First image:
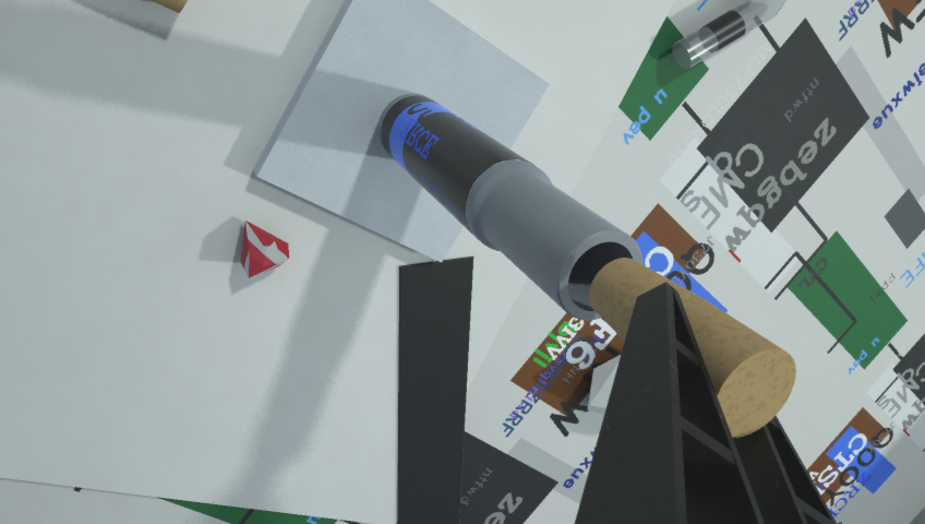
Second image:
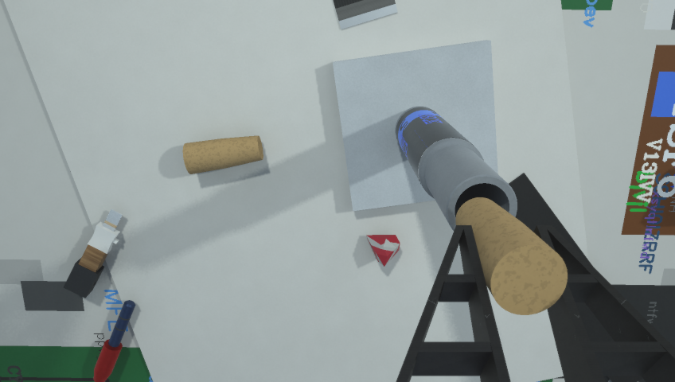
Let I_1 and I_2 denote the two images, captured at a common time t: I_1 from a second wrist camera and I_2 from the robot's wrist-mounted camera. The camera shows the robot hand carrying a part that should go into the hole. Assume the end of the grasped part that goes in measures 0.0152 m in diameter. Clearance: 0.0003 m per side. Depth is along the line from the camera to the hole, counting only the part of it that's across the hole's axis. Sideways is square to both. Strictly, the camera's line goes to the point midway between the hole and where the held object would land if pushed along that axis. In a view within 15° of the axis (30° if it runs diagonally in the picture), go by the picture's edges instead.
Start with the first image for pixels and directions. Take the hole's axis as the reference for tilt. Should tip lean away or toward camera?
away
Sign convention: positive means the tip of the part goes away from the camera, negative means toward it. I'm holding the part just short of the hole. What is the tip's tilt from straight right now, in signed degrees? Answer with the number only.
-2
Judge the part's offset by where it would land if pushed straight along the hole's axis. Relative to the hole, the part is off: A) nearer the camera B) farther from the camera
A
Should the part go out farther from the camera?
Yes
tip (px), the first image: (616, 286)
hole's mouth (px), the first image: (601, 277)
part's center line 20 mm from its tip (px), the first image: (682, 337)
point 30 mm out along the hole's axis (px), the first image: (693, 349)
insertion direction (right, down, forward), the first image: [-0.38, -0.40, 0.83]
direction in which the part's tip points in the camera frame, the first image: [-0.40, -0.41, 0.82]
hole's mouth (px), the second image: (482, 209)
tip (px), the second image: (478, 219)
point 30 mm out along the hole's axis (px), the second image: (515, 250)
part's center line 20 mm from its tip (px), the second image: (501, 247)
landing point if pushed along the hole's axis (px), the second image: (470, 208)
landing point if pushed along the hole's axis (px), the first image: (592, 268)
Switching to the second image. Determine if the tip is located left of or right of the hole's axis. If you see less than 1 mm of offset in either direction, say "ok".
left
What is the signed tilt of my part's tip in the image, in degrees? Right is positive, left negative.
-2°
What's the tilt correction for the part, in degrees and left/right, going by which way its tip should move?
2° right
